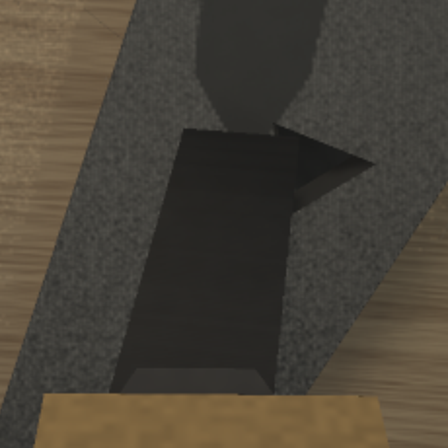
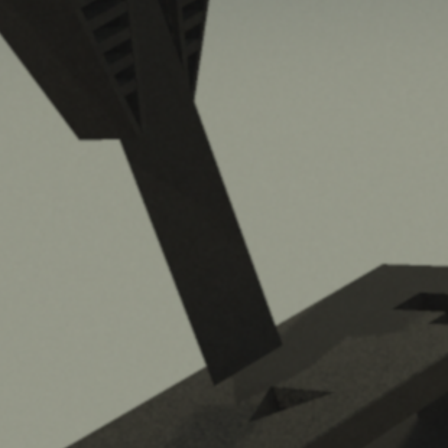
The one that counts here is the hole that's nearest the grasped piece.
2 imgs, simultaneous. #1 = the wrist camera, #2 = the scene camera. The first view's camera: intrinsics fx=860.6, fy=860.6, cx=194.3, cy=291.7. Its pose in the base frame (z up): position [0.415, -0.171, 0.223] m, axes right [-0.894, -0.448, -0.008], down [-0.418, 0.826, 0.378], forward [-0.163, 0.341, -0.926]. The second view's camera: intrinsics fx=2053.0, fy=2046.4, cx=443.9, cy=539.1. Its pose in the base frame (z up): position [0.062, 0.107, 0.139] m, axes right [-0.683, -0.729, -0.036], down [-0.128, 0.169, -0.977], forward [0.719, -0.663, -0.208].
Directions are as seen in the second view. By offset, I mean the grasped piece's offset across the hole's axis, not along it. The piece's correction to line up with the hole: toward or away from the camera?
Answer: Toward

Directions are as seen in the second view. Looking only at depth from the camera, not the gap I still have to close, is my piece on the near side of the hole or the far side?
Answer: It's on the far side.

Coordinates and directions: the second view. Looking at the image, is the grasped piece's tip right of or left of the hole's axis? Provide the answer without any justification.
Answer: Left

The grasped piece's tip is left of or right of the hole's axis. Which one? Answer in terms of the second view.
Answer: Left

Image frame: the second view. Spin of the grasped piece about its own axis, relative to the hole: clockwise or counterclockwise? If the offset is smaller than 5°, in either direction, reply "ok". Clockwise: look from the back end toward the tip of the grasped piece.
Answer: Counterclockwise

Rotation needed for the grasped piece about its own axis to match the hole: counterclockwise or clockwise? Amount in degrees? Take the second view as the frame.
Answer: Clockwise, 19.7°

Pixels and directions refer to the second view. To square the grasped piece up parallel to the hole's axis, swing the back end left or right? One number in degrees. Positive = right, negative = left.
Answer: 3.7

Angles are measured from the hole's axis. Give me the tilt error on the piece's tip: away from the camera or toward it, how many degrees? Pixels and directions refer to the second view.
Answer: Away from the camera, 3.3°

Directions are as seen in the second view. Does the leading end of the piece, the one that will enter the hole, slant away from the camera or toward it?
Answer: away
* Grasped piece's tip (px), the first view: (240, 160)
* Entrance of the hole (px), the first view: (311, 169)
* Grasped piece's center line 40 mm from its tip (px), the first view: (206, 341)
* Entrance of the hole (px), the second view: (284, 400)
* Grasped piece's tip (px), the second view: (234, 362)
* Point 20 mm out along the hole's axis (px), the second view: (258, 307)
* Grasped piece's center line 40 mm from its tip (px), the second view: (166, 181)
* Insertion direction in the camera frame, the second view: [0.23, 0.88, 0.41]
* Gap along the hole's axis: 7 mm
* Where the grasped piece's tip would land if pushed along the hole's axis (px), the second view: (244, 394)
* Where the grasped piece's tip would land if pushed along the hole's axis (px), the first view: (243, 138)

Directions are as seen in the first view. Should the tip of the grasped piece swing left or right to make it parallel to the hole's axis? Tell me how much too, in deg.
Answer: Left, 1.5°

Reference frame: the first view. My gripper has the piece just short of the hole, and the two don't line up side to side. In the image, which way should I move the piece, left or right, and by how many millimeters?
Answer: Right, 12 mm

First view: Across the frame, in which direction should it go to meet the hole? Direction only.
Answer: right

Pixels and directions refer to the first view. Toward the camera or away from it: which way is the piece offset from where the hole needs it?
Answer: Toward
